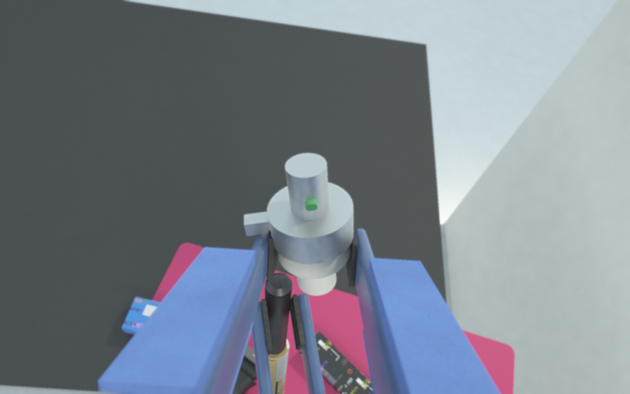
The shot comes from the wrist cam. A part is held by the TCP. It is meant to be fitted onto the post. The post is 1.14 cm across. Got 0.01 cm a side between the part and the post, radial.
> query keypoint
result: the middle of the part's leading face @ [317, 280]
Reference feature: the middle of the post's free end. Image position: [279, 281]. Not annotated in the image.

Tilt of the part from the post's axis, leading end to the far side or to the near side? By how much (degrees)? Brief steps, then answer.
If it were straight, the part would be seen about 35° from end-on
It's seen about 39° from end-on
Its rear end leans 39 - 35 = 4° to the far side, so its leading end points to the near side
So: Near side, 4°
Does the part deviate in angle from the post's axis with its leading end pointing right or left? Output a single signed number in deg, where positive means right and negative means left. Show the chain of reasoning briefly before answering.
Leading end at [317, 280]
50 mm back along its center line: [307, 183]
If it were straight, that would be at [332, 192]
The difference has a component of 25.7 px left
At about 3.05 px/mm, that's 25.7 / 3.05 = 8.4 mm
Its rear end leans asin(8.4 / 50) = 10° that way, so its leading end points right
So: 10
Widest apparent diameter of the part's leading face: 38 px
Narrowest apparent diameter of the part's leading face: 30 px
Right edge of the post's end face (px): [287, 282]
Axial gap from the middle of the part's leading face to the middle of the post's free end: 4.2 mm
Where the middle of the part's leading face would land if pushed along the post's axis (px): [316, 286]
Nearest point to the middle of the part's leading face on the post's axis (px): [279, 275]
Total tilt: 11°
